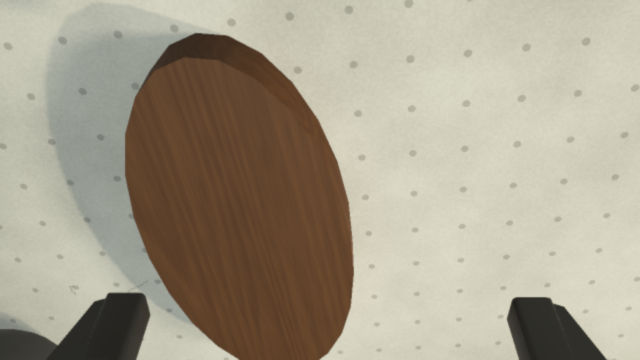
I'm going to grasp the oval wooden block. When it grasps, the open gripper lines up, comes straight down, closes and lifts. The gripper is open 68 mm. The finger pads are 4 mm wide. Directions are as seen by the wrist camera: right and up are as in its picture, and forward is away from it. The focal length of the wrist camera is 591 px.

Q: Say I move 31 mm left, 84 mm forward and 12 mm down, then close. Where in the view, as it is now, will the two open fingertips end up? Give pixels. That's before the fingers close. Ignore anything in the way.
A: [130, 285] and [334, 287]

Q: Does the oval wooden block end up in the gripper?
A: No.
